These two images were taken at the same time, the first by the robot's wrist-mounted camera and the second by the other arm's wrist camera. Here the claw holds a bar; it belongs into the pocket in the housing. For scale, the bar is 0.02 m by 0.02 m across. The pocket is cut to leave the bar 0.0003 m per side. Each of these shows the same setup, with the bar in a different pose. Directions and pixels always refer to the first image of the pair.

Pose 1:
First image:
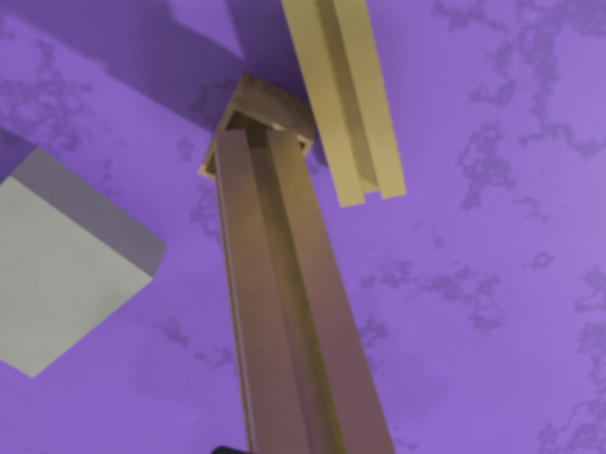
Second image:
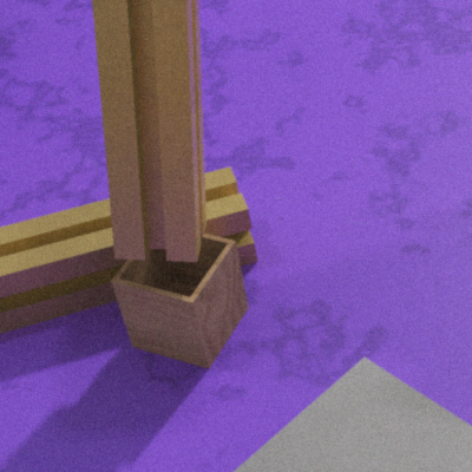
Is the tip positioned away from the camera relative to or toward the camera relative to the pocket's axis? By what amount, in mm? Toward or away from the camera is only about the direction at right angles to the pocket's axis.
toward, 2.0 mm
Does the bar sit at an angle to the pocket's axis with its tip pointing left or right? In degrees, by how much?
left, 14.2 deg
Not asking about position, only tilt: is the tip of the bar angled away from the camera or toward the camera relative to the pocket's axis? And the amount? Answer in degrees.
toward, 3.7 deg
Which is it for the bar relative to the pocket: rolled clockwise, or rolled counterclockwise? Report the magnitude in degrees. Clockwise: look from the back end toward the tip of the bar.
counterclockwise, 22.6 deg
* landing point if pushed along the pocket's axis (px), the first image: x=257, y=151
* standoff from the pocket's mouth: 6.6 mm

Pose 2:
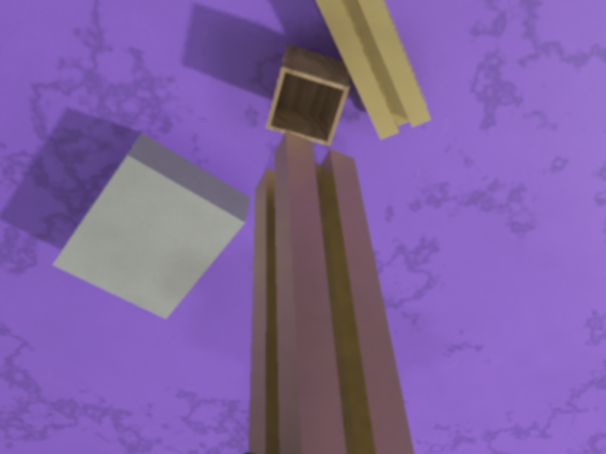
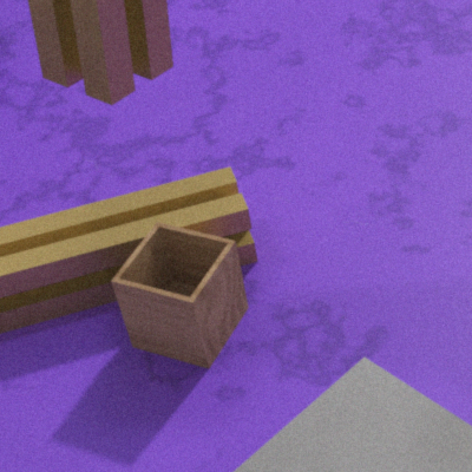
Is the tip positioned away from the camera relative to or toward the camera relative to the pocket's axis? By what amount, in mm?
toward, 4.6 mm
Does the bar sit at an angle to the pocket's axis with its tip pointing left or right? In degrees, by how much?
left, 5.4 deg
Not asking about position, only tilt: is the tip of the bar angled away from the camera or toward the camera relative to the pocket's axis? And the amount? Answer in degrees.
toward, 4.0 deg
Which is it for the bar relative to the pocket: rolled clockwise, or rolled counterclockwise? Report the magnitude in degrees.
clockwise, 10.2 deg
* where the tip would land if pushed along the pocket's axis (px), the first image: x=311, y=96
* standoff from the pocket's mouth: 55.5 mm

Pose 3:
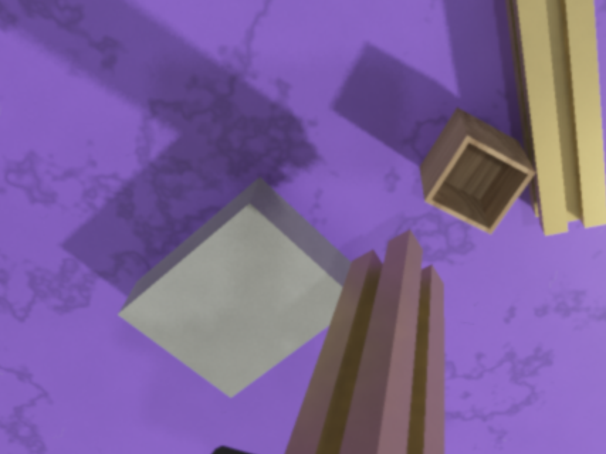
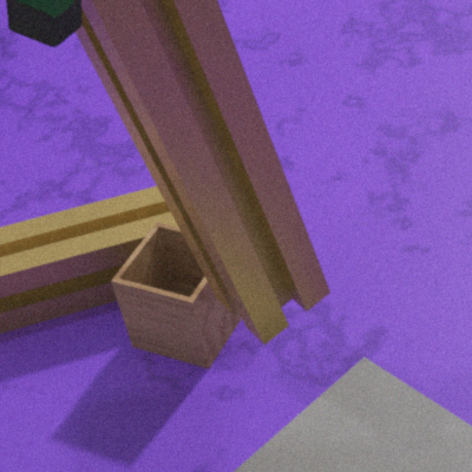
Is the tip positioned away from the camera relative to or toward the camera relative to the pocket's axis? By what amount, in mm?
away, 19.8 mm
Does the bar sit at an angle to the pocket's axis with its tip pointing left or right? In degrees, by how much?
right, 3.8 deg
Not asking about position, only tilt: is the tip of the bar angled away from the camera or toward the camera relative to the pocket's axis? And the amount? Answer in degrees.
away, 10.4 deg
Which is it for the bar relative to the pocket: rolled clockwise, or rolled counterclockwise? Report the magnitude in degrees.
clockwise, 29.2 deg
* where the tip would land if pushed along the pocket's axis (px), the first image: x=397, y=260
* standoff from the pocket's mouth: 6.4 mm
